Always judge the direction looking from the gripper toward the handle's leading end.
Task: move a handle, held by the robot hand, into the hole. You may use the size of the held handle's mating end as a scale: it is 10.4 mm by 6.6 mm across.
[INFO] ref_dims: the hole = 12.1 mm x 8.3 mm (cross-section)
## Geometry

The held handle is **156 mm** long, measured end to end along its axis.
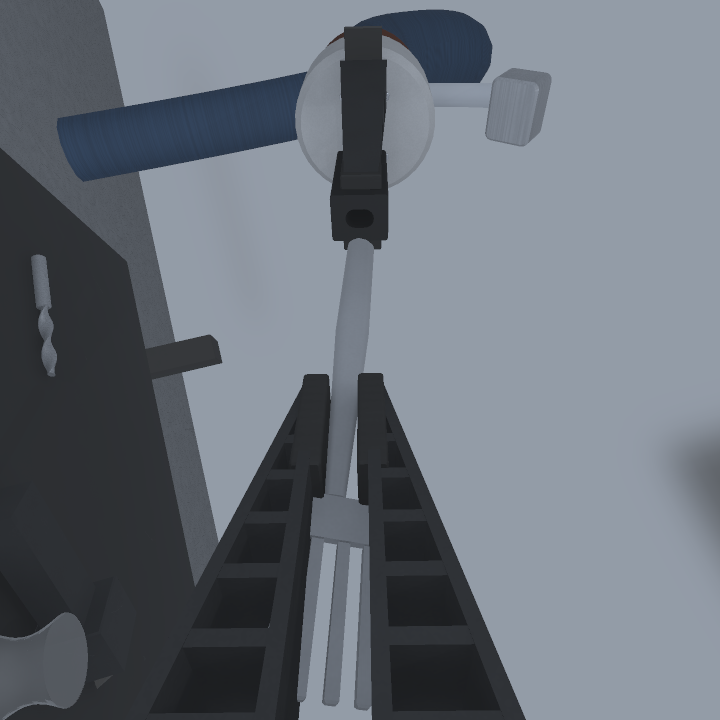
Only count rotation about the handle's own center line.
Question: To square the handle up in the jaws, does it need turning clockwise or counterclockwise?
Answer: counterclockwise

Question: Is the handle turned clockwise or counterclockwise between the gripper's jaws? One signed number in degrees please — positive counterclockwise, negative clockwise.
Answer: -14
